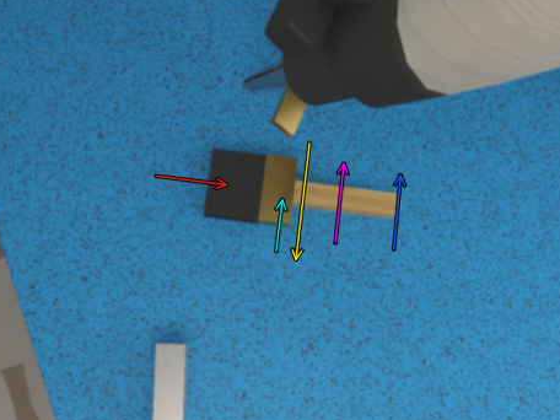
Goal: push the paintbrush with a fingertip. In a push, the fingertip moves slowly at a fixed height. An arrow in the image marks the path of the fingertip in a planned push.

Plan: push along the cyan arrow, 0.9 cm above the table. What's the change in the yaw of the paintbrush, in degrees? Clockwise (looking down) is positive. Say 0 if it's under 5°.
0
